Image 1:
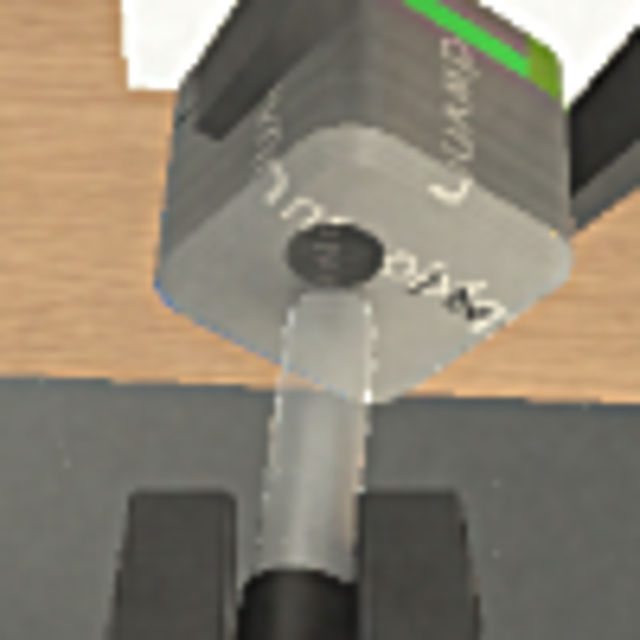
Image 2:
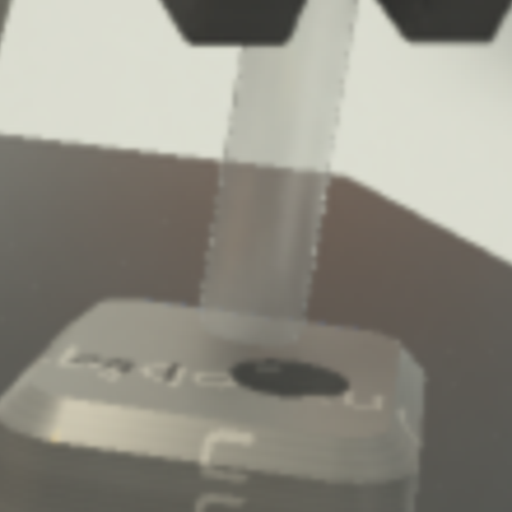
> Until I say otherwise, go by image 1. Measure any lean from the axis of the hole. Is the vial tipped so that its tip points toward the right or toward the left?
Its tip points toward the right.

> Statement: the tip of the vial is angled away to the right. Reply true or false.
true

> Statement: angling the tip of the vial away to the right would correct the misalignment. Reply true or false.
false

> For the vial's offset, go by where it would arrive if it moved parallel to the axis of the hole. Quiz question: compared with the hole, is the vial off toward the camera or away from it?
Away from it

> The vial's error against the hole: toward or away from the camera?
Away
